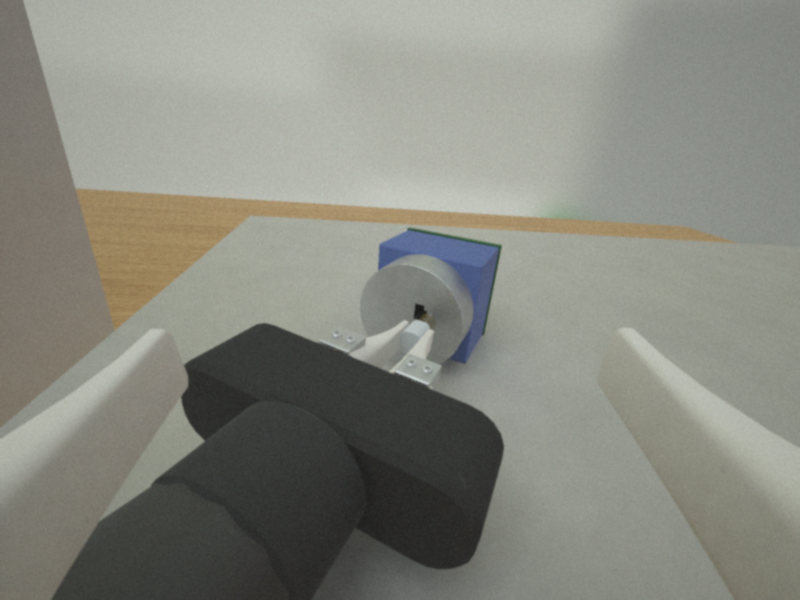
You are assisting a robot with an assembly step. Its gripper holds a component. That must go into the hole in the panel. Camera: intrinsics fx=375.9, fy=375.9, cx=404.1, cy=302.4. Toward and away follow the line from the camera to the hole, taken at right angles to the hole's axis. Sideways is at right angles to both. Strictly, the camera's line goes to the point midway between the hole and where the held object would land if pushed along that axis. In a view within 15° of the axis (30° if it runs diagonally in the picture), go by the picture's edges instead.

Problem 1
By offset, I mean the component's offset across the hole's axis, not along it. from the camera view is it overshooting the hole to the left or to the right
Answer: to the right
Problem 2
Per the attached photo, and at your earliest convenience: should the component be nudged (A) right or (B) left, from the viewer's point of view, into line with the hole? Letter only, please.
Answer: B
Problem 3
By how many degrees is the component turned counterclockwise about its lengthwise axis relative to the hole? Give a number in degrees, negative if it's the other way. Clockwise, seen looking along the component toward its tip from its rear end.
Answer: 1.2
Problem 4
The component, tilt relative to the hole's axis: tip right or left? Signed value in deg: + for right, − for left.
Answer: 0.0
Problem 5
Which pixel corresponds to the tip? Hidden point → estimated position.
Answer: (429, 322)
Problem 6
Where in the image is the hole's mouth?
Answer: (418, 312)
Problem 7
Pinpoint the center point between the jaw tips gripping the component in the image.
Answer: (417, 335)
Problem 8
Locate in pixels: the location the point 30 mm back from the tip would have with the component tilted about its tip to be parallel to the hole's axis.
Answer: (411, 341)
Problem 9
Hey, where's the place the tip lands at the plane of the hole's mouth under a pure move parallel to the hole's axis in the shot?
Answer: (432, 318)
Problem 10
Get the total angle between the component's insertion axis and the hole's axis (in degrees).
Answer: 0.0°
